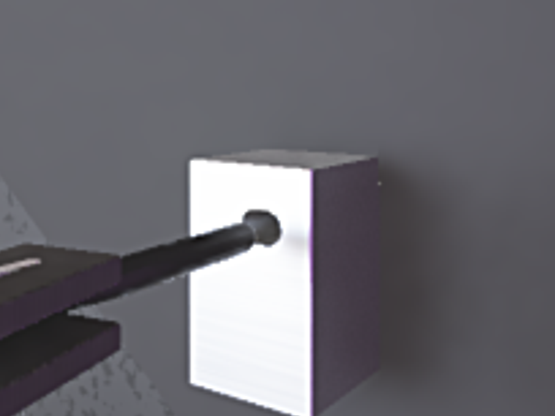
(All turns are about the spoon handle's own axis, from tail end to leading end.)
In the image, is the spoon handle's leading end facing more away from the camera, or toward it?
away

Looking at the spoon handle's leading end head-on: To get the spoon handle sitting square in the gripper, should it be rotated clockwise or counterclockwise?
counterclockwise
